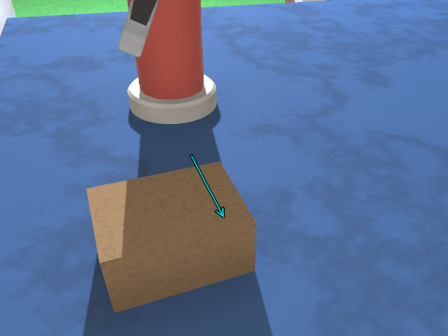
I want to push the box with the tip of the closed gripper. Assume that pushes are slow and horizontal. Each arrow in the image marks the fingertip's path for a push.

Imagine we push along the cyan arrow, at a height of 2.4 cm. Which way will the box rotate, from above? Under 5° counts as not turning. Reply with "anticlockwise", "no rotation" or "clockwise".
clockwise
